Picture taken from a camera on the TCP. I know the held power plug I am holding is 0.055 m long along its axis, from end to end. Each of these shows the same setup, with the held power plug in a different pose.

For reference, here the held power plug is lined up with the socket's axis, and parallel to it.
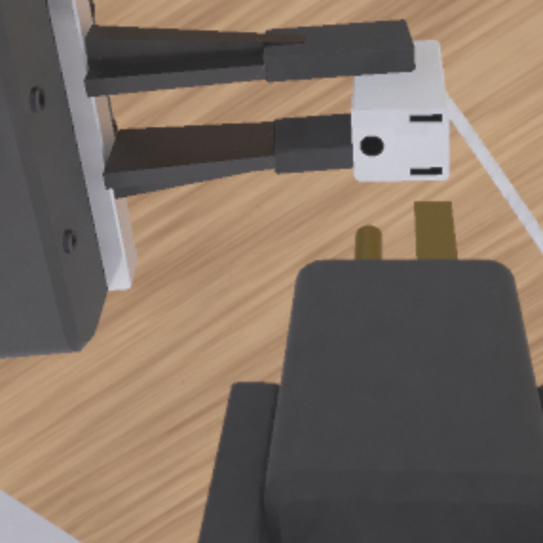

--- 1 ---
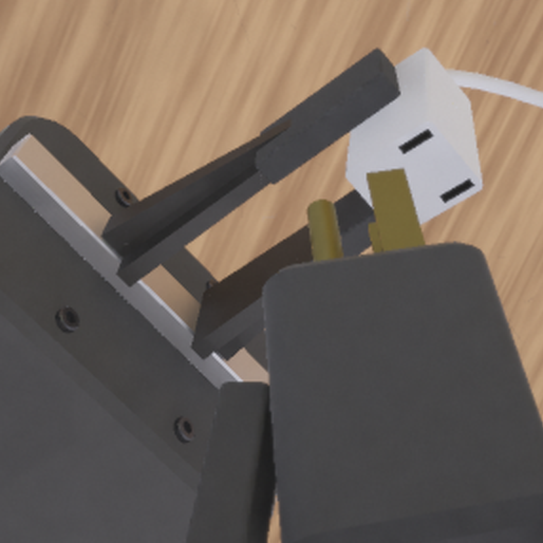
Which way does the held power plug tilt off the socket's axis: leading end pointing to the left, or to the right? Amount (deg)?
13° left

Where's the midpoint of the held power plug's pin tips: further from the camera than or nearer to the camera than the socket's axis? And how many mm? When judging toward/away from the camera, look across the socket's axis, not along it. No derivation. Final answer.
3 mm nearer

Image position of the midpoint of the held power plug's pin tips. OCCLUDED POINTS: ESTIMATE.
[355, 201]

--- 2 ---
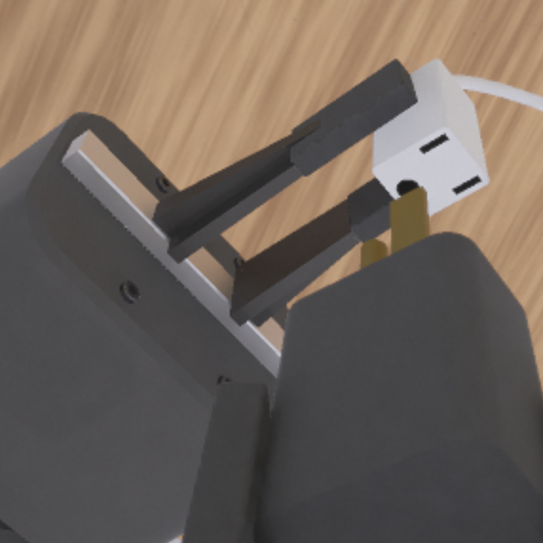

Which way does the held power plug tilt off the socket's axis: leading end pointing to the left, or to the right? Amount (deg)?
0°

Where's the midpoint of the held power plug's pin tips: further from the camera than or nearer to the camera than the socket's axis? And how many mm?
11 mm nearer

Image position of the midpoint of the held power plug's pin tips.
[403, 234]

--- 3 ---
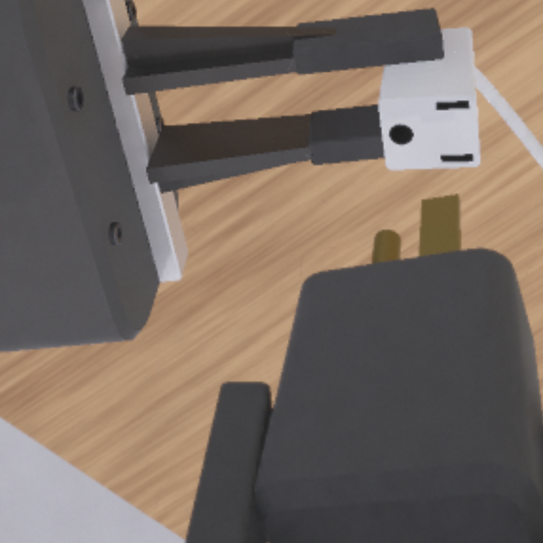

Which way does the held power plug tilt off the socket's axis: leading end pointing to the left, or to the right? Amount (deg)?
0°

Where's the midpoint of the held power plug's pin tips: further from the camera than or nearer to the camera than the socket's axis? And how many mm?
1 mm further

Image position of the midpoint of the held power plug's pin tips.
[420, 233]

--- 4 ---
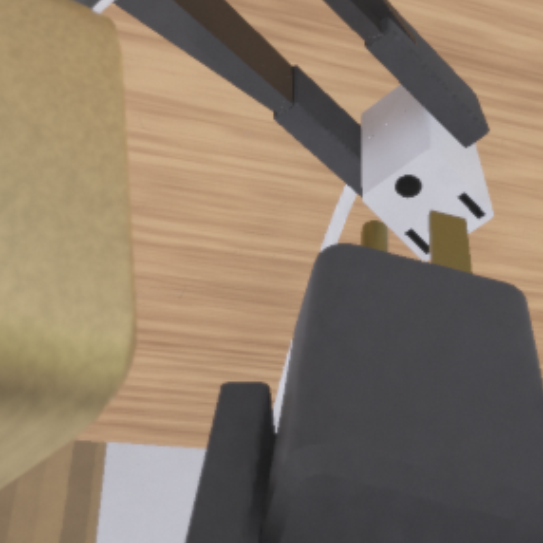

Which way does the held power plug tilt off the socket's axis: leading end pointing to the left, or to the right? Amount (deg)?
3° right

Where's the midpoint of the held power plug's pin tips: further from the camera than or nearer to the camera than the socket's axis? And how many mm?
3 mm nearer

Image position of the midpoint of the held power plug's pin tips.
[407, 237]
